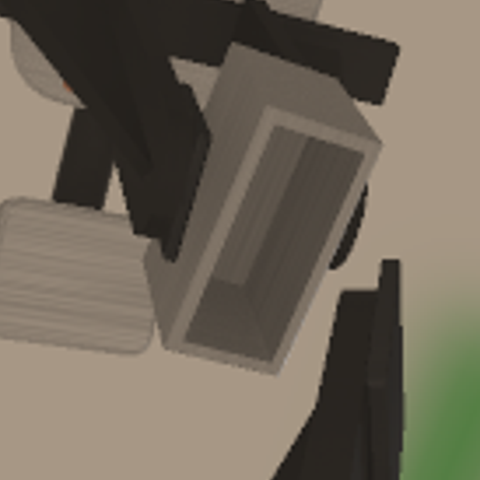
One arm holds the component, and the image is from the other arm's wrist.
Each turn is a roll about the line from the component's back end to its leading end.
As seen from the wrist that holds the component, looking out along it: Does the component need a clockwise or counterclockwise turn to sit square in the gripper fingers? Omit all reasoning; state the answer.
Clockwise

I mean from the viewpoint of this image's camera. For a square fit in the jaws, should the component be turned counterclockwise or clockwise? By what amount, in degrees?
Counterclockwise, 6 degrees
